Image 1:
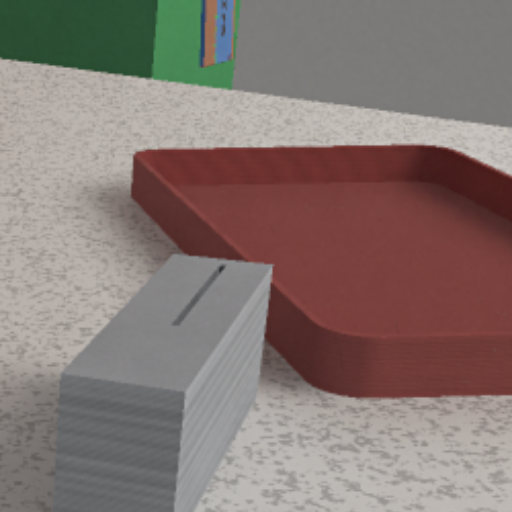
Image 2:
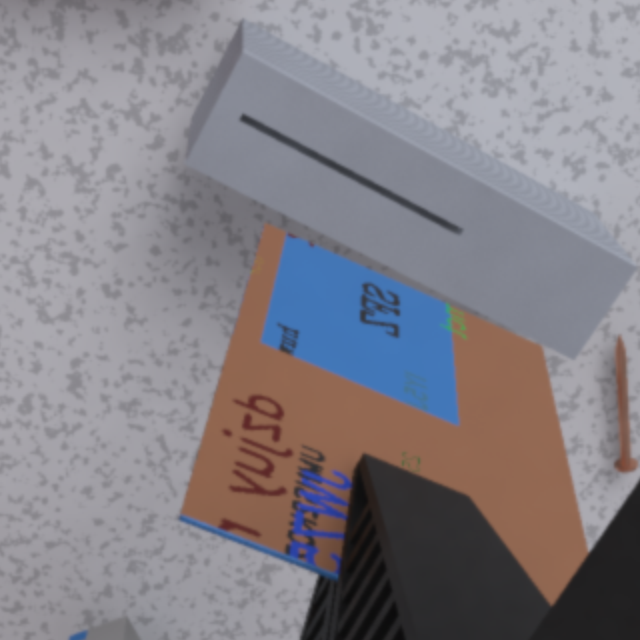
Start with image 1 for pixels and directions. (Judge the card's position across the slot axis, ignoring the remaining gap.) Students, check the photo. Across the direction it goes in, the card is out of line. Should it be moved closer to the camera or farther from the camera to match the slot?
Farther
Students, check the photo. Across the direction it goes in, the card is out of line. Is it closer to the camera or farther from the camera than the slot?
Closer
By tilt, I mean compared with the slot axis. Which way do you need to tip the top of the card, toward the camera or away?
toward
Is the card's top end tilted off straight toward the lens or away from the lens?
Away from the lens, 6 degrees.
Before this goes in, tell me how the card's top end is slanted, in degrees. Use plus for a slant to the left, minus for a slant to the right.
+4°
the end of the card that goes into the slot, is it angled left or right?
right
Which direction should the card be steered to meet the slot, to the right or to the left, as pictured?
It should be steered to the right.
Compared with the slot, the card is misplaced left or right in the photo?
Left
